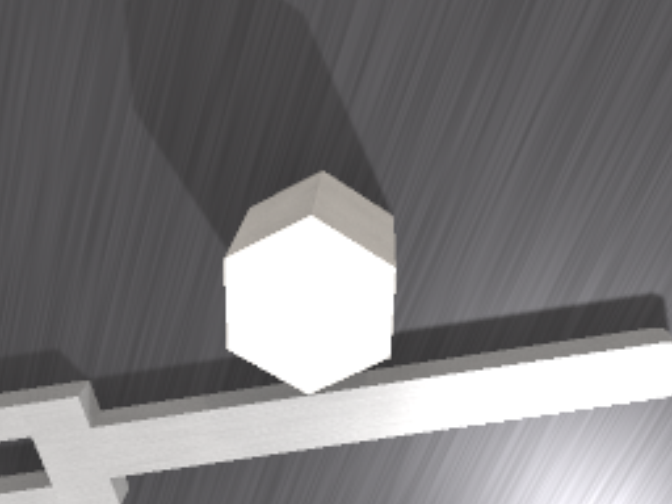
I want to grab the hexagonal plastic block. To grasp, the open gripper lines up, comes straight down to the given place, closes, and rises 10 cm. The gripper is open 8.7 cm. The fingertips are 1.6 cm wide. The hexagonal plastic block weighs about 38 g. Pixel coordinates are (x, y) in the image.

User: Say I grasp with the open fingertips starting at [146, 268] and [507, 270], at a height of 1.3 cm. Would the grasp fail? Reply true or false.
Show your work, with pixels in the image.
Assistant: Way in: clear.
The fingers overlap it by 2.6 cm from their tips.
Width at the pads: 3.5 cm
Once gripped, the pads press on it head-on.
Weight: about 38 g
Center of mass: [315, 278], 0.0 cm horizontally from the middle of where it's gripped
The pads can hold that.
Answer: false
